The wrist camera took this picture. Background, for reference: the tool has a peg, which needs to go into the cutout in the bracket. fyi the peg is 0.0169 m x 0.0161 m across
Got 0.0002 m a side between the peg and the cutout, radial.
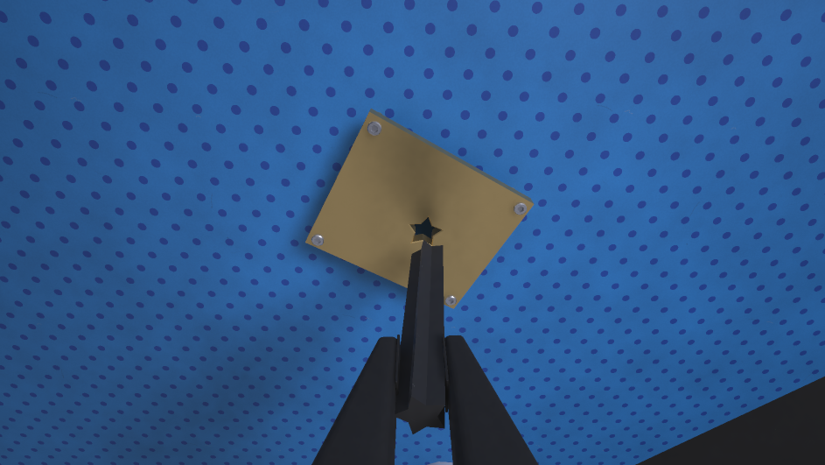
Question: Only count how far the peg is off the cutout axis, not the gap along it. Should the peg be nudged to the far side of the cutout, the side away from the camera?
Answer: No
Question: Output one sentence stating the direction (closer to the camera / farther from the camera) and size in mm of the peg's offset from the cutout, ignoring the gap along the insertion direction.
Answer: The peg is 2.7 mm farther from the camera.
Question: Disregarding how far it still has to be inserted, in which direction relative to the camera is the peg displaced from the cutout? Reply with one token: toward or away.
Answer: away
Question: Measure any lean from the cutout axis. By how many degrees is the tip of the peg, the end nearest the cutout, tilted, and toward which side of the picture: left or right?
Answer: 3° to the right
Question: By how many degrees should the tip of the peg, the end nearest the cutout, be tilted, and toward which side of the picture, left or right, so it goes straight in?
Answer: 3° to the left
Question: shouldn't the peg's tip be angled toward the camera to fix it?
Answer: yes
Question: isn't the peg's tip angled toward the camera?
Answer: no
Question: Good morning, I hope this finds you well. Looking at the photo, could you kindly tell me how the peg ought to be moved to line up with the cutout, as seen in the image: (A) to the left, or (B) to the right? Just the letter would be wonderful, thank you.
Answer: A
